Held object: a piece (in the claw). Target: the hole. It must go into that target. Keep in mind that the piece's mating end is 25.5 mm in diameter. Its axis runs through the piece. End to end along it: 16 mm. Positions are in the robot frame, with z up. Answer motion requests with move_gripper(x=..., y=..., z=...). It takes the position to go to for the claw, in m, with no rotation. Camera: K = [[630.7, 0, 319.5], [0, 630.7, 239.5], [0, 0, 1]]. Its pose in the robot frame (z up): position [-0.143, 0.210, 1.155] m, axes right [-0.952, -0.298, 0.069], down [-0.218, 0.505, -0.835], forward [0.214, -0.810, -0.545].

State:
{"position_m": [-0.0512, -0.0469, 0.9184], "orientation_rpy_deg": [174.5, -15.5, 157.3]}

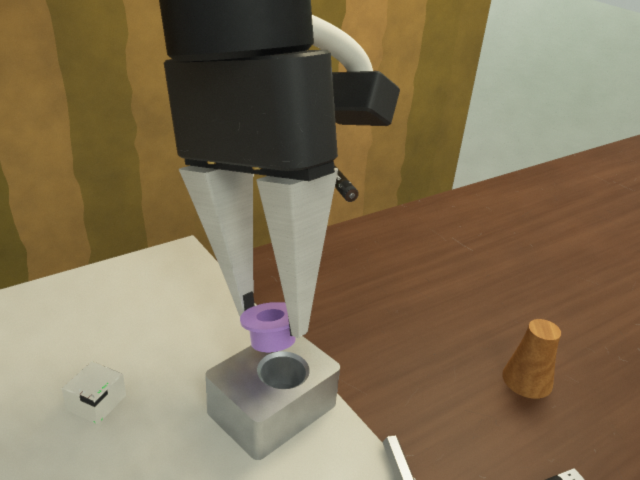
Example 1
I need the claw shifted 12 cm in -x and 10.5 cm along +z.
move_gripper(x=-0.1712, y=-0.0469, z=1.0234)
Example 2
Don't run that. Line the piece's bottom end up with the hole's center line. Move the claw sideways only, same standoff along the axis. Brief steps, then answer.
Now at [-0.0512, -0.0469, 0.9184]
Move by [-0.0097, 0.0086, 0.0000]
x: -0.0512 - 0.0097 = -0.0609
y: -0.0469 + 0.0086 = -0.0383
z: 0.9184 + 0.0000 = 0.9184
Answer: move_gripper(x=-0.0609, y=-0.0383, z=0.9184)
